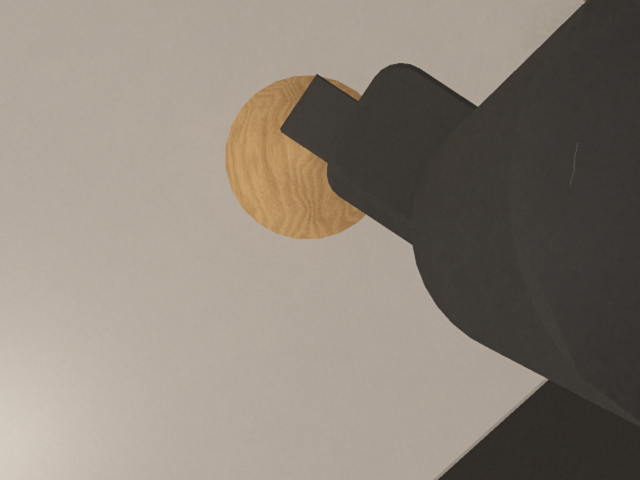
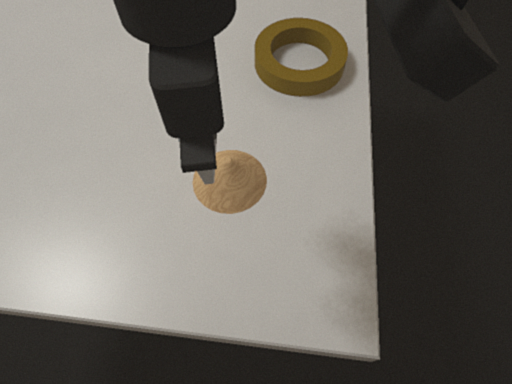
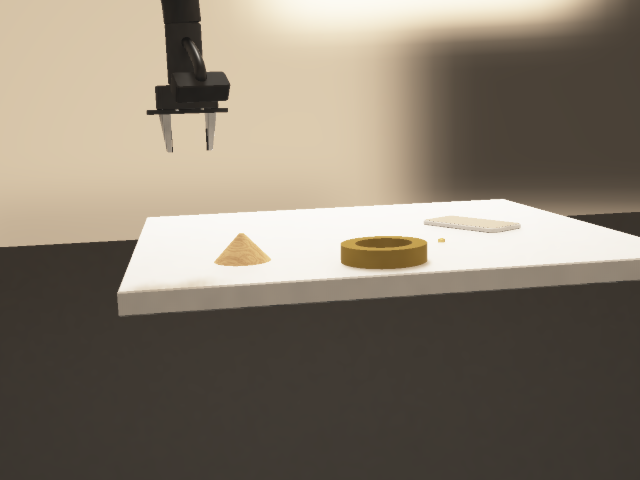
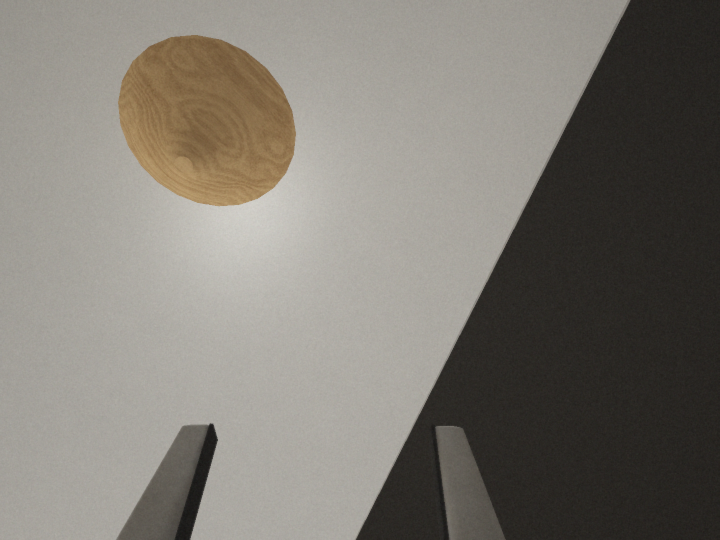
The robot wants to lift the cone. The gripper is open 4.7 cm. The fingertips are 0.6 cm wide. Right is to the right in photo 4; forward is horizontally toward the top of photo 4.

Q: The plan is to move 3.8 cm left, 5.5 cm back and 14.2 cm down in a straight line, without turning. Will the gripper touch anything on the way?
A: No
